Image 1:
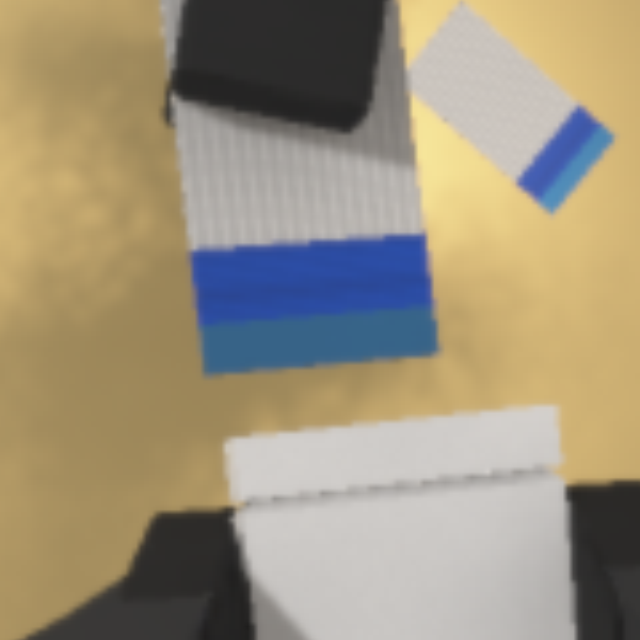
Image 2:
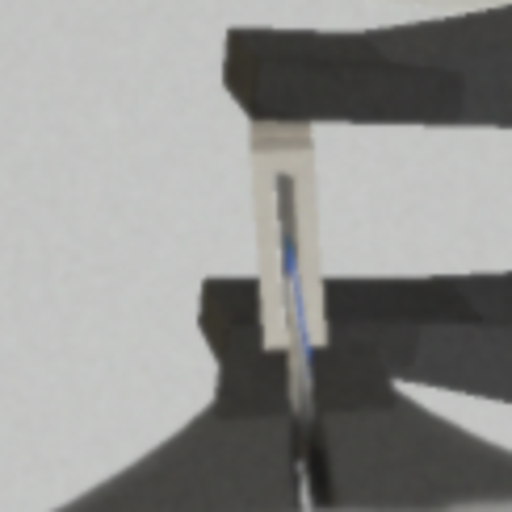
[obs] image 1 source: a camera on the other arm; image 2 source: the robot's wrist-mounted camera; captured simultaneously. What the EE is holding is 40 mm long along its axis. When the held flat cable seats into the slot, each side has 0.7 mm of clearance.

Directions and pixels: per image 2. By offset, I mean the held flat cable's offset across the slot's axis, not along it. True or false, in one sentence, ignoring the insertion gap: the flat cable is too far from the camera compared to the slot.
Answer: True, it is too far from the camera.
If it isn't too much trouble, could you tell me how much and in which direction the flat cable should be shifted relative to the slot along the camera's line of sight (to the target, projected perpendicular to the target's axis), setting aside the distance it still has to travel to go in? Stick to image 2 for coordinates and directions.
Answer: 4.9 mm toward the camera
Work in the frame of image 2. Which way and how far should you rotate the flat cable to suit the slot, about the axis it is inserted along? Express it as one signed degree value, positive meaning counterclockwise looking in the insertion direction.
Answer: -5.3°
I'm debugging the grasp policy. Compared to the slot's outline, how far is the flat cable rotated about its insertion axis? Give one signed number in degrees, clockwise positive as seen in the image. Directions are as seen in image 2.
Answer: -5.3°
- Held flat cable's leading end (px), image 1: (323, 365)
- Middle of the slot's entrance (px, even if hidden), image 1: (388, 423)
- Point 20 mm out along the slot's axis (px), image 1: (360, 180)
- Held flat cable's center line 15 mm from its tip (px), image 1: (302, 180)
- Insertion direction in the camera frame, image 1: [0.11, 0.99, 0.04]
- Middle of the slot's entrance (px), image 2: (288, 253)
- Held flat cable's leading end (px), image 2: (299, 307)
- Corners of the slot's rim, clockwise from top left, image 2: (274, 174), (292, 173), (302, 327), (285, 328)
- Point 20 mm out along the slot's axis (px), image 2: (294, 330)
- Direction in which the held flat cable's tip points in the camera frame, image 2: [-0.02, -0.52, 0.86]
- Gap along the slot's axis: 5.2 mm
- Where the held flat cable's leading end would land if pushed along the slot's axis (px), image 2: (298, 288)
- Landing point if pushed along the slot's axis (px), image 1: (331, 429)
